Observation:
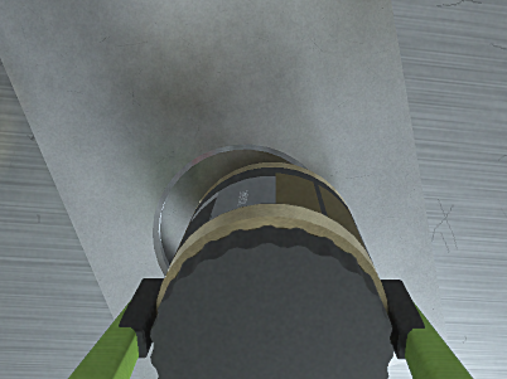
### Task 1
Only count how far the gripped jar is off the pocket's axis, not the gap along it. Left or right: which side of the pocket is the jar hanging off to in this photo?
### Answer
right

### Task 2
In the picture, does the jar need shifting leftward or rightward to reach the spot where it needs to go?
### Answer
It needs shifting leftward.

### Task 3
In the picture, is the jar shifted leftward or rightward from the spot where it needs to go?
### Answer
It's shifted rightward.

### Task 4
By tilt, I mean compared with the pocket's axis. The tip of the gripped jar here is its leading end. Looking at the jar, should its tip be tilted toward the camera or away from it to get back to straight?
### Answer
away

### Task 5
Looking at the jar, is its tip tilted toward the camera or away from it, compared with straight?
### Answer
toward

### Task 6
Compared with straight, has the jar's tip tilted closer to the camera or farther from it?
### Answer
Closer to the camera.

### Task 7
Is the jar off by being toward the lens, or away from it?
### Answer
Away from the lens, 3.0 mm.

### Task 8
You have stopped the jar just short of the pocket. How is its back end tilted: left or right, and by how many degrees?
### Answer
Left, 6°
